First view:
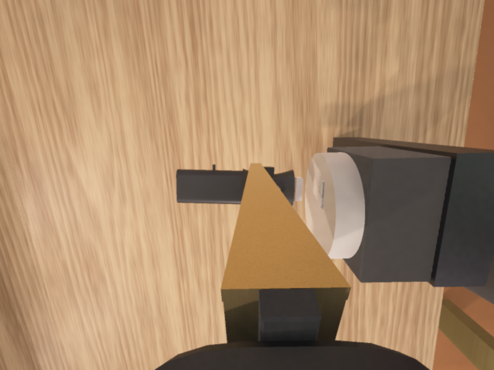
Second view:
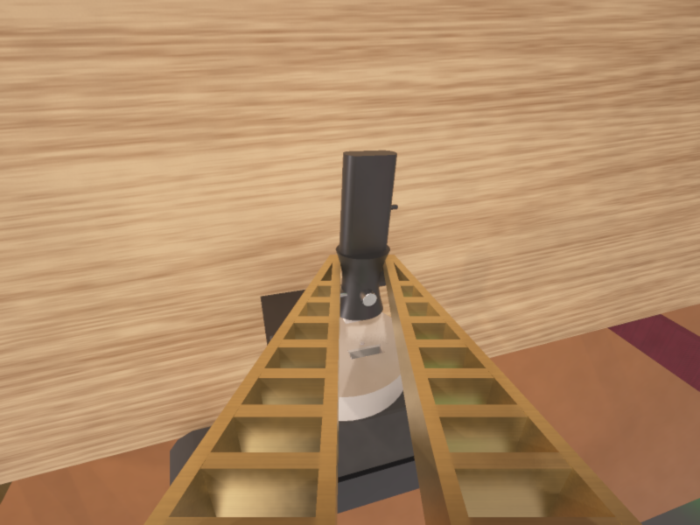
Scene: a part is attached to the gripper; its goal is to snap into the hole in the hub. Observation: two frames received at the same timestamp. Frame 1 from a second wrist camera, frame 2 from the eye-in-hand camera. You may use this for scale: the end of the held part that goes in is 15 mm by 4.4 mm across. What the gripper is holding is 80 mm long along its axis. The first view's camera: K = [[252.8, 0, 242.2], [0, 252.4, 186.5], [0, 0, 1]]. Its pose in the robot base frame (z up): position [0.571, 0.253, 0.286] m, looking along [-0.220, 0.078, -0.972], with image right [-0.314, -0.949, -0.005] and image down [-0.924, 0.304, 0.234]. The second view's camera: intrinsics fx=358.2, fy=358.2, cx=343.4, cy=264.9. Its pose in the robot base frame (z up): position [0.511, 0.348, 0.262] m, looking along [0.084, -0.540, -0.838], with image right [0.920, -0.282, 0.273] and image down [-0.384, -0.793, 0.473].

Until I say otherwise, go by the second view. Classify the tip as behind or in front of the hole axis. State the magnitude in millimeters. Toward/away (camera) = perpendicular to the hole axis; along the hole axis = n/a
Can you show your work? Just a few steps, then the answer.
The second view: tip at [357, 318], hole at [366, 351]
The first view: tip at [301, 189], hole at [322, 194]
Let g be the gap along the axis, d the offset away from the second view's camera, and s the offset to the right in the second view
s ≈ -4.6 mm
In the second view it looks 15.6 mm out along the axis: 0.73 g + 0.68 d + 0.01 s = 15.6
In the first view it looks 12.5 mm out along the axis: 0.96 g + 0.24 d - 0.17 s = 12.5
Solving: g = 8.8 mm, d = 13.5 mm
Answer: 13.5 mm behind
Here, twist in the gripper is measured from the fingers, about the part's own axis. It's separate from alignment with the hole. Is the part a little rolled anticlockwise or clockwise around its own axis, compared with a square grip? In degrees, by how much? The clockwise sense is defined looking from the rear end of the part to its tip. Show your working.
Across its tip, its midline runs from [344, 321] to [370, 316]
Square in the fingers, that would run from [343, 318] to [372, 319]
So it's rolled about 20° anticlockwise
Answer: 20 degrees anticlockwise
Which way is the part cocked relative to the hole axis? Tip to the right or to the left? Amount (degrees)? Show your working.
Tip at [357, 318]
50 mm back along its center line: [365, 224]
If it were straight, that would be at [360, 225]
The difference has a component of 4.9 px to the right
At about 2.34 px/mm, that's 4.9 / 2.34 = 2.1 mm
Its rear end leans asin(2.1 / 50) = 2° that way, so its tip points to the left
Answer: 2 degrees left
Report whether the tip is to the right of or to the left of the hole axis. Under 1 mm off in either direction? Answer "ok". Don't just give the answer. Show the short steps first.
Tip at [357, 318], hole at [366, 351]
Gap along the axis ≈ 9.0 mm
Pushed straight in, it lands at [357, 332]
Its miss has a component of 9.3 px to the left
Scale that way ≈ 2.04 px/mm
Offset = 9.3 / 2.04 = 4.6 mm
Answer: left
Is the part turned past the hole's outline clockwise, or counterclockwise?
counterclockwise
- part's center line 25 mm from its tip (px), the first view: [263, 188]
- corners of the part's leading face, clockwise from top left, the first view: [301, 177], [303, 178], [301, 200], [300, 199]
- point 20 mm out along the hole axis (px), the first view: [288, 195]
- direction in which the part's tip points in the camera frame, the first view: [1.00, 0.02, 0.00]
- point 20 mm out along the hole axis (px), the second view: [367, 317]
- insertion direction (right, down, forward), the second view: [0.00, 0.87, 0.49]
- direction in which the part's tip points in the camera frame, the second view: [-0.04, 0.88, 0.48]
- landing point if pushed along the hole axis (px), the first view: [315, 188]
